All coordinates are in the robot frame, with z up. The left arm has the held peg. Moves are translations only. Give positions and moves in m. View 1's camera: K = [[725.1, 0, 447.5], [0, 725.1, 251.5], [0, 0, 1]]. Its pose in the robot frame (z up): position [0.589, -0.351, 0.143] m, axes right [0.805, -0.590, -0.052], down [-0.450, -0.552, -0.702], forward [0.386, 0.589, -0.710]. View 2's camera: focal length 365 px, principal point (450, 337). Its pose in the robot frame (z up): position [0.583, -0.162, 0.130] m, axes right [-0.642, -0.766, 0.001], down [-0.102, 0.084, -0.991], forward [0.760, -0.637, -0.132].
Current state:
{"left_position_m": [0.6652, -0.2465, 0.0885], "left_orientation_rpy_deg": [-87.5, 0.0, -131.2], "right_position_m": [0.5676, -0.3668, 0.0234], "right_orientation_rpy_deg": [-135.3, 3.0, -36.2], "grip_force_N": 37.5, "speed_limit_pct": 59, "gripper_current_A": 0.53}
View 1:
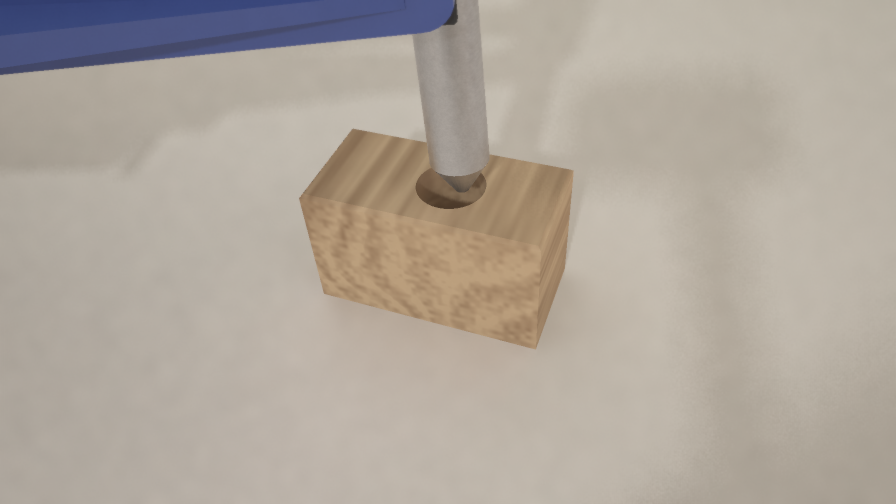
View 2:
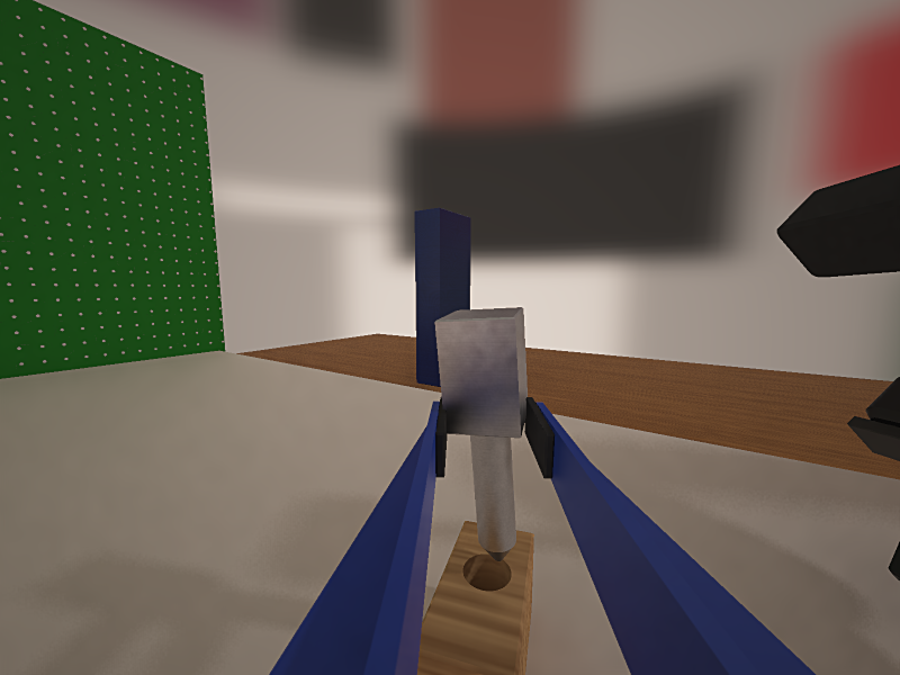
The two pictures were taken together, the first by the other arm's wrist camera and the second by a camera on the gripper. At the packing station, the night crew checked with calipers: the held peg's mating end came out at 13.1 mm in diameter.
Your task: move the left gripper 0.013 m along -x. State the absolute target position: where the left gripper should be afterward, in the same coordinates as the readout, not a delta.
[0.6522, -0.2465, 0.0885]
